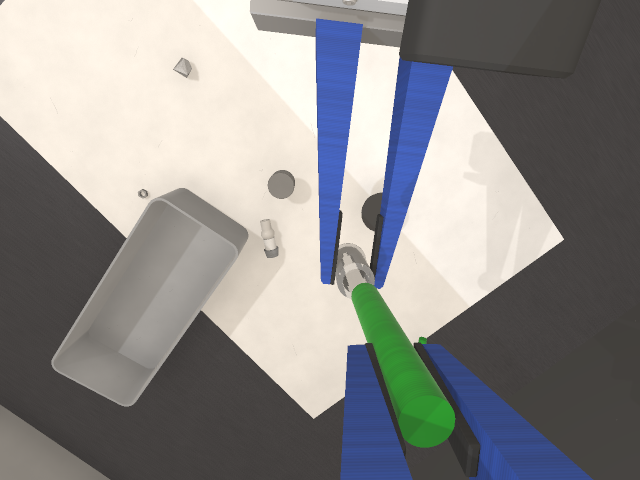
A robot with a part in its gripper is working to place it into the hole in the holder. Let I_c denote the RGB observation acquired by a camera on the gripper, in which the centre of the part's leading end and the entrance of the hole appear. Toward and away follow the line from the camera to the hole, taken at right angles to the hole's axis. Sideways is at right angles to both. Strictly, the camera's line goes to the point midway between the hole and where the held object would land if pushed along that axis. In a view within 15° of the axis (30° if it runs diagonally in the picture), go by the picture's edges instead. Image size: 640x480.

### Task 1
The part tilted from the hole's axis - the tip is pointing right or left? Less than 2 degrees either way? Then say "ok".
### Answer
ok
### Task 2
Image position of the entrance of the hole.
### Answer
(355, 281)
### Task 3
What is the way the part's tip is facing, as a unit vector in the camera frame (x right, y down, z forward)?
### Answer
[-0.03, -0.16, 0.99]
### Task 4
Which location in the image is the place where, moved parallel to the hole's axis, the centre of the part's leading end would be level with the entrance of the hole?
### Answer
(356, 277)
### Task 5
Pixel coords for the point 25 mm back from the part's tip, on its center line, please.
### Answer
(377, 320)
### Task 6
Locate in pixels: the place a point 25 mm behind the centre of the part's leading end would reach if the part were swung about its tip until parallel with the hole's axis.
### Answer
(376, 323)
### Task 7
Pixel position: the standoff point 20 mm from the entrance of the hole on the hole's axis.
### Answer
(362, 296)
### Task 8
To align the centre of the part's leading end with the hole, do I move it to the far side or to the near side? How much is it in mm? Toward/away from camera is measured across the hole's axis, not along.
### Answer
far side, 1.6 mm
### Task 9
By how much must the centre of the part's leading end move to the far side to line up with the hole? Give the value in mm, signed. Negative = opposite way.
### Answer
1.6
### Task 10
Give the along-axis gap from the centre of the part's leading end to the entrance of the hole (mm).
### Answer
24.4 mm
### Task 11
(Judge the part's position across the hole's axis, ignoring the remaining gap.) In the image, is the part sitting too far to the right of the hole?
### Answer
Yes
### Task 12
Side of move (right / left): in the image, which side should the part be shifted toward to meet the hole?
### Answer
Left
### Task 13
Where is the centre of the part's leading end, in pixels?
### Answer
(365, 296)
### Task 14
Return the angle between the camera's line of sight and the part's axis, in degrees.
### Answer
19.9 degrees
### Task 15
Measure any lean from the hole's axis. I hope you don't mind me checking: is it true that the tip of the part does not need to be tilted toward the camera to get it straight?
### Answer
No
